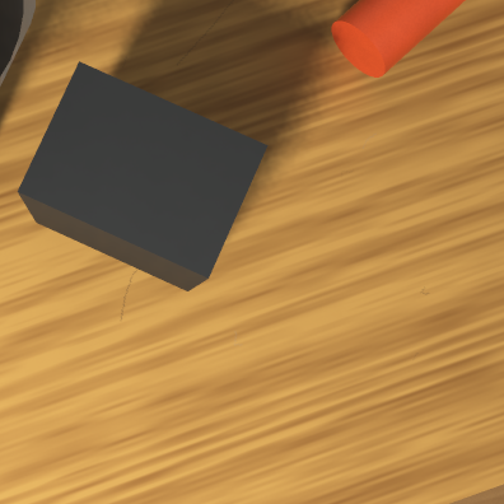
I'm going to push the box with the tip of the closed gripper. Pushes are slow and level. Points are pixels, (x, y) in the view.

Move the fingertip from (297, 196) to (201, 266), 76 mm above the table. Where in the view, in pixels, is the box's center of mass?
(139, 188)

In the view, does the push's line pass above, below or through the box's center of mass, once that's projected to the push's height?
Below it

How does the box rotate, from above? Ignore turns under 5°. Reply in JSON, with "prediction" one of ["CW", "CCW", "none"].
{"prediction": "CW"}
